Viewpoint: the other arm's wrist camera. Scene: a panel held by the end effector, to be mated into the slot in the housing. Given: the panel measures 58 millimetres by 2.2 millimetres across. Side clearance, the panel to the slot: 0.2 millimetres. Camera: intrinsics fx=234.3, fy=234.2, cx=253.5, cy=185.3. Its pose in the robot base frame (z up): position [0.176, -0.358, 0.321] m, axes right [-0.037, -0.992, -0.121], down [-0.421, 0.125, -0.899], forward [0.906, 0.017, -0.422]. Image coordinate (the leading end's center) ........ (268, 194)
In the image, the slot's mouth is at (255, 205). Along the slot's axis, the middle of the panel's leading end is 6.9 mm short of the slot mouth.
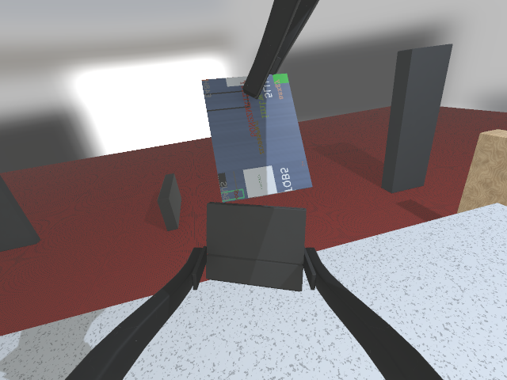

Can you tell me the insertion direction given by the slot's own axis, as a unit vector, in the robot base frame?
[-0.32, 0.16, -0.93]
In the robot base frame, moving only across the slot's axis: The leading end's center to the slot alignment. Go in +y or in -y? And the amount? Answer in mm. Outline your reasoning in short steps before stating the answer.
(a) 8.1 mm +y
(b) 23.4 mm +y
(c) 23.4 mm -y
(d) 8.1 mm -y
Move right ≈ -8.1 mm, along [-0.09, -0.99, -0.14]
Move away from the camera ≈ -1.3 mm, along [0.94, -0.04, -0.33]
y: -8.1 × -0.99 + -1.3 × -0.04 = 8.1 mm
Answer: a
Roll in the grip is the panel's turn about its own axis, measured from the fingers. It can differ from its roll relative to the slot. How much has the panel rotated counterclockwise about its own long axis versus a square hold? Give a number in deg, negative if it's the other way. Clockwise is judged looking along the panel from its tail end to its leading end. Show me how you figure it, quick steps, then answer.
Across its leading end, its midline runs from (223, 202) to (311, 187)
Square in the fingers, that would run from (227, 203) to (315, 184)
So it's rolled about 27° counterclockwise
Answer: 27
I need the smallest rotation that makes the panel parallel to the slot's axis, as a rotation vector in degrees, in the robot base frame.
[11, -13, -6]
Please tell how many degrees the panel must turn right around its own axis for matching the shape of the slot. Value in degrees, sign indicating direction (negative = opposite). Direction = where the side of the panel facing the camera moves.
-22
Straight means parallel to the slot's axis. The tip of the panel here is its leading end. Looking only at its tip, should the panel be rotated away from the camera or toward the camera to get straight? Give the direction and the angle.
Away from the camera, 13°
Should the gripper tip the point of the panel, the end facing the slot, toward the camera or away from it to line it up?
Away from it
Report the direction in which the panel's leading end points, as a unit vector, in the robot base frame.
[-0.53, -0.07, -0.84]
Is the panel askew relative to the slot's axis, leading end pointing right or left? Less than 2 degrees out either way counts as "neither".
right
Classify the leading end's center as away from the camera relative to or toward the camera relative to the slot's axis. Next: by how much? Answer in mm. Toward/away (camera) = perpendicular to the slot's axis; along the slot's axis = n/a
Unclear from this view: somewhere between 3.0 mm toward and 11.0 mm away. I'd look again from closer, or from another side.
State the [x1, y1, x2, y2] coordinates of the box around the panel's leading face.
[223, 187, 312, 203]
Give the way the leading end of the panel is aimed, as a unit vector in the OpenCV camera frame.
[0.19, 0.97, -0.13]
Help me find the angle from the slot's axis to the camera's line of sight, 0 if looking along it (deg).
79 degrees
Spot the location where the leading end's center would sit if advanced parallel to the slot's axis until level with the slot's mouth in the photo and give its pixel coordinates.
(268, 205)
